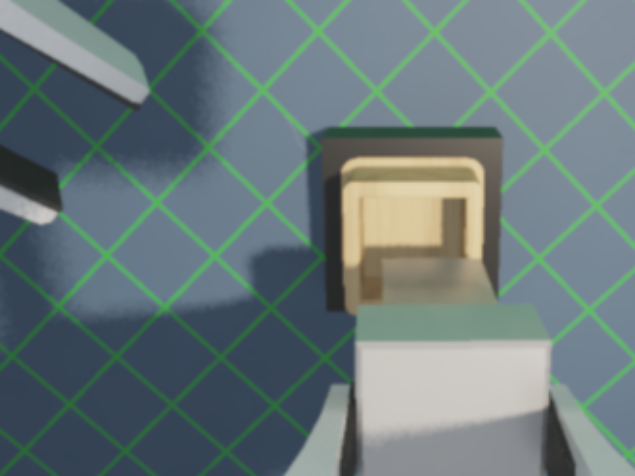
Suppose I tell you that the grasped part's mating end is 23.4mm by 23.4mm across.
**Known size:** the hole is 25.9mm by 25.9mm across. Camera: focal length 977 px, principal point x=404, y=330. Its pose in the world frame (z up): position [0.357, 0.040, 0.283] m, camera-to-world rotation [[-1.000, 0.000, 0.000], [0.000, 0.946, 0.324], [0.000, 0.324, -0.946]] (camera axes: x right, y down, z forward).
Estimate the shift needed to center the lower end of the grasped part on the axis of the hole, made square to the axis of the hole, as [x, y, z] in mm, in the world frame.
[4.3, -11.4, 0.0]

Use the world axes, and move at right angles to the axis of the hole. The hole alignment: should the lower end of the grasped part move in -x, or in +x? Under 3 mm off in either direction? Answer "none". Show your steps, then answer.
Move right ≈ -3.6 mm, along [-1.00, -0.06, 0.00]
Move away from the camera ≈ -11.7 mm, along [-0.06, 1.00, 0.00]
x: -3.6 × -1.0 + -11.7 × -0.06 = 4.3 mm
Final answer: +x

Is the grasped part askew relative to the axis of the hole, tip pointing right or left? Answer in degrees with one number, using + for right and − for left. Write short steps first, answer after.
Tip at x=430, y=305
50 mm back along its center line: x=444, y=383
If it were straight, that would be at x=437, y=383
The difference has a component of 6.5 px right
At about 5.17 px/mm, that's 6.5 / 5.17 = 1.3 mm
Its rear end leans asin(1.3 / 50) = 1° that way, so its tip points left
Final answer: -1

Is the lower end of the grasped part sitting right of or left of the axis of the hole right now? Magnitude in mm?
right, 3.6 mm

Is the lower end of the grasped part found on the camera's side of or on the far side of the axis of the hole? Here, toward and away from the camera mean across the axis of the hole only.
far side

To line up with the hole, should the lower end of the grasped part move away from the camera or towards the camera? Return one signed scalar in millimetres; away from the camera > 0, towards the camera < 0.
-11.7

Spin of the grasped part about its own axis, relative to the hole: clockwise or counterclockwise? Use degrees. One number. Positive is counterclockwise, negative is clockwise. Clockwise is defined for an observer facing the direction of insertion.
0

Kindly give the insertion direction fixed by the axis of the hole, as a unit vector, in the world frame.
[0.00, 0.00, -1.00]

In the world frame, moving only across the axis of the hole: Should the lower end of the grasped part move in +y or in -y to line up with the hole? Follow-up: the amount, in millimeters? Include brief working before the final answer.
Move right ≈ -3.6 mm, along [-1.00, -0.06, 0.00]
Move away from the camera ≈ -11.7 mm, along [-0.06, 1.00, 0.00]
y: -3.6 × -0.06 + -11.7 × 1.0 = -11.5 mm
Final answer: -y, 11.5 mm

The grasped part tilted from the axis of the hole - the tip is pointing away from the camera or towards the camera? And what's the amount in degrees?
0 deg

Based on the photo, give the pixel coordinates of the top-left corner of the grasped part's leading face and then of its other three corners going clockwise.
x=382, y=258, x=480, y=258, x=478, y=350, x=382, y=351

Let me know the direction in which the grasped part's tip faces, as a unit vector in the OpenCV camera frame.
[-0.03, -0.32, 0.95]

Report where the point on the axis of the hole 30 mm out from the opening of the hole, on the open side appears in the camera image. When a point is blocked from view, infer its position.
x=414, y=284

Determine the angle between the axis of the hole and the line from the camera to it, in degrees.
14 deg

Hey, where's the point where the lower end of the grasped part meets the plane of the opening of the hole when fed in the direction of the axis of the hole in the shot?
x=430, y=294
